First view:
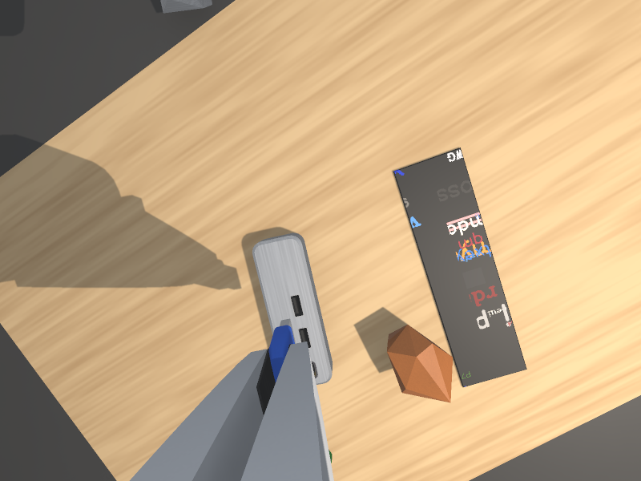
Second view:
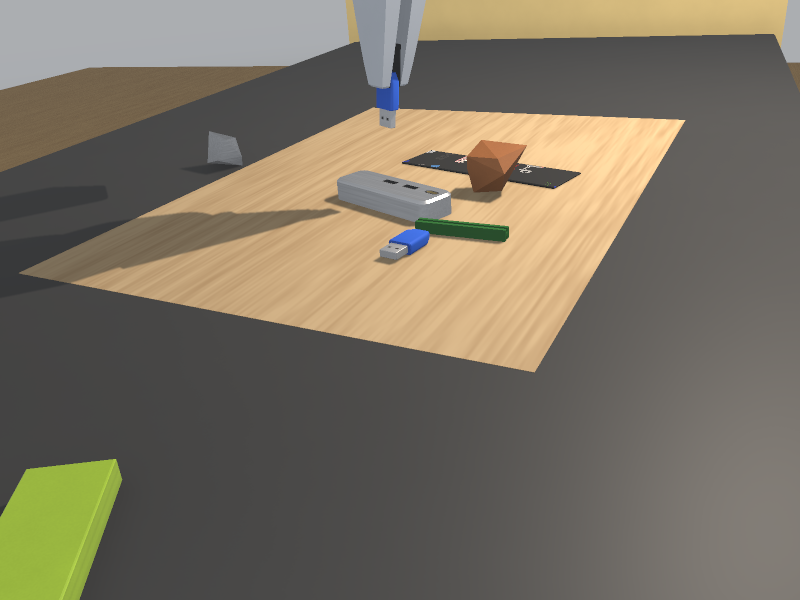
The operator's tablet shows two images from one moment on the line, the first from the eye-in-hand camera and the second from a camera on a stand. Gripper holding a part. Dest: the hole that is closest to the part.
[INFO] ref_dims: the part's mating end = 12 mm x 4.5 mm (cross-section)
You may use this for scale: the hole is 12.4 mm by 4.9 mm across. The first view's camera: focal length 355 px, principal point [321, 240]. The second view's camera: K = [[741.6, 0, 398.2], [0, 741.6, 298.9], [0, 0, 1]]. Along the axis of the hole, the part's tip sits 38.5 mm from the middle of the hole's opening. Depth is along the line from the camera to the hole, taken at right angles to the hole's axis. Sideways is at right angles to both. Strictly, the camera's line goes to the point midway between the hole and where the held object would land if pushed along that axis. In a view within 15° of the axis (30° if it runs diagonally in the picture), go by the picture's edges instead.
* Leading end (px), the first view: [288, 331]
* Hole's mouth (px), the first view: [297, 305]
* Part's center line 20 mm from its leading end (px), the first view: [284, 351]
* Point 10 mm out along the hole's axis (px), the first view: [294, 311]
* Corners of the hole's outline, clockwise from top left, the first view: [290, 296], [298, 294], [303, 315], [295, 316]
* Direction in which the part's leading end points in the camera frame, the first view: [-0.01, -0.17, 0.99]
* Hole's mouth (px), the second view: [390, 181]
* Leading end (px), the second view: [387, 126]
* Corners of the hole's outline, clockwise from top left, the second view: [381, 181], [387, 179], [399, 182], [394, 184]
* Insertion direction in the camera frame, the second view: [0.07, 0.89, 0.44]
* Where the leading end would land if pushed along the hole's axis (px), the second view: [391, 181]
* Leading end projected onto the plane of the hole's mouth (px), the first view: [298, 305]
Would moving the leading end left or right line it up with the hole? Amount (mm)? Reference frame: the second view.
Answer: 0.7 mm left
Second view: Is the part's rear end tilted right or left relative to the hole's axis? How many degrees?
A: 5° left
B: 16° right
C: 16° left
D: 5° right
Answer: D
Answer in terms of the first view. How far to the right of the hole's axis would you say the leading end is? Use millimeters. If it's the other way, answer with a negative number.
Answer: 0.7
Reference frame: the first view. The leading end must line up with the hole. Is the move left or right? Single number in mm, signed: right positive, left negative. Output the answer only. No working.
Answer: -0.7
